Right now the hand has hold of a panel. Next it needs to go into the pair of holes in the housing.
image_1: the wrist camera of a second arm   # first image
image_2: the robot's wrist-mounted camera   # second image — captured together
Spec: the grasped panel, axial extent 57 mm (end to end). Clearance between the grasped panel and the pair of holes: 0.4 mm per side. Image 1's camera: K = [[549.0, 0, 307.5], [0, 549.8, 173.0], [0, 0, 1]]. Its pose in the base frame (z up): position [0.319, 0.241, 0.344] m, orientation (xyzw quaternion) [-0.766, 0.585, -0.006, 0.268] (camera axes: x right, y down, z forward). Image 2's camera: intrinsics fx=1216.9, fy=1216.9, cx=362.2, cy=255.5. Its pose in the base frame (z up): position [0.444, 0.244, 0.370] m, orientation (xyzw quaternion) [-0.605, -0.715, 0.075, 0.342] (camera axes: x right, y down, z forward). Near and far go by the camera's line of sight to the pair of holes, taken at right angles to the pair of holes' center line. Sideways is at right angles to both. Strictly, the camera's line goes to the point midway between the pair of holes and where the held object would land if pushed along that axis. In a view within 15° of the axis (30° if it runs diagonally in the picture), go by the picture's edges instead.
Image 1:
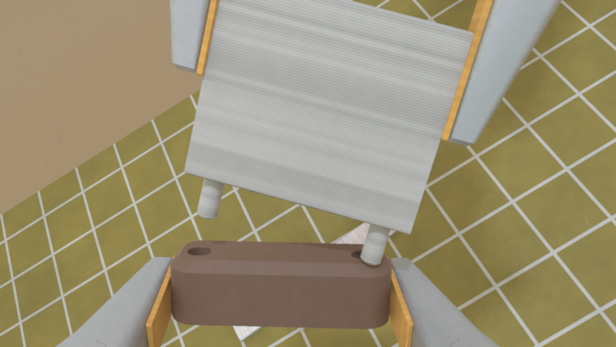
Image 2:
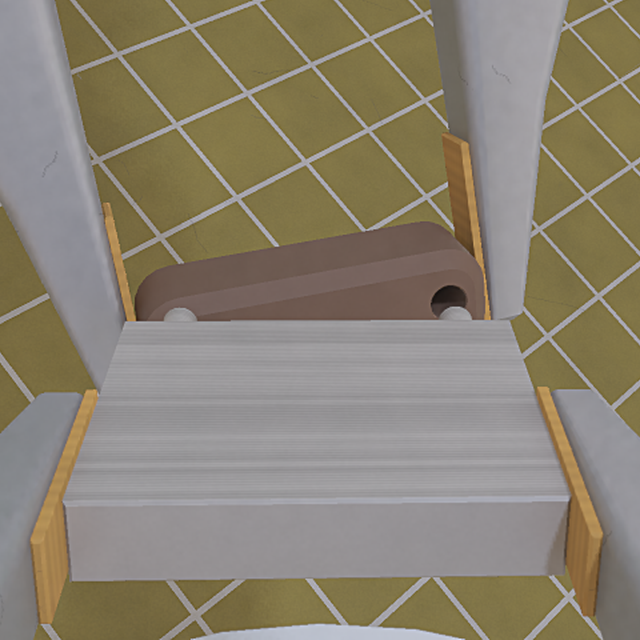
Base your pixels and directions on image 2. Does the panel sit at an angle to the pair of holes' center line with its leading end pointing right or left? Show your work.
Leading end at [318, 320]
50 mm back along its center line: [318, 506]
If it were straight, that would be at [417, 497]
The difference has a component of 89.9 px left
At about 8.93 px/mm, that's 89.9 / 8.93 = 10.1 mm
Its rear end leans asin(10.1 / 50) = 12° that way, so its leading end points right
Answer: Right

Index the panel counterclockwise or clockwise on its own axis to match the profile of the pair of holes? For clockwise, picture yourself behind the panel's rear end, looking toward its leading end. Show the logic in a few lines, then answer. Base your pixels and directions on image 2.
Across its leading end, its midline runs from [164, 321] to [470, 320]
Matched to the pair of holes, that would run from [165, 335] to [470, 306]
So it's rolled about 6° clockwise
Answer: Counterclockwise

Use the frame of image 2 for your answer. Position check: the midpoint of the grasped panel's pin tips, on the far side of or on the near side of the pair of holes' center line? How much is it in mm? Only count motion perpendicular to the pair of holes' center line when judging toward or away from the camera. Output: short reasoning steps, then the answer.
Image 2: leading end at [318, 320], pair of holes at [323, 327]
Image 1: leading end at [287, 238], pair of holes at [281, 252]
Let g be the gap along the axis, d the offset away from image 2's camera, and s the offset to the right in image 2
s ≈ -0.2 mm
In image 2 it looks -1.2 mm out along the axis: 0.46 g + 0.89 d = -1.2
In image 1 it looks 3.3 mm out along the axis: 0.93 g + 0.35 d - 0.12 s = 3.3
Solving: g = 5.0 mm, d = -3.9 mm
Answer: Near side, 3.9 mm
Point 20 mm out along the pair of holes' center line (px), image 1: [282, 175]
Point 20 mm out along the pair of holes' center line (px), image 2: [355, 384]
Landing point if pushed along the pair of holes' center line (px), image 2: [310, 307]
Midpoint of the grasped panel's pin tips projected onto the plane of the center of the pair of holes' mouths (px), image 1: [287, 258]

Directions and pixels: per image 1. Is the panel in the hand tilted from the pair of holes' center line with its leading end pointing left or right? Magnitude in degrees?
Left, 13°

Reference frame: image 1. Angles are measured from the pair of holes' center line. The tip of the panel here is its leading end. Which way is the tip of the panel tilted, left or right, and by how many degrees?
Left, 13 degrees

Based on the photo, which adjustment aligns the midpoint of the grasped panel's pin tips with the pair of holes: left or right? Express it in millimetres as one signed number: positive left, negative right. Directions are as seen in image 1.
1.5

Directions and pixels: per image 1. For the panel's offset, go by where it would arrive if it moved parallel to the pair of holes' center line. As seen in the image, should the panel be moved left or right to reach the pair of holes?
Left
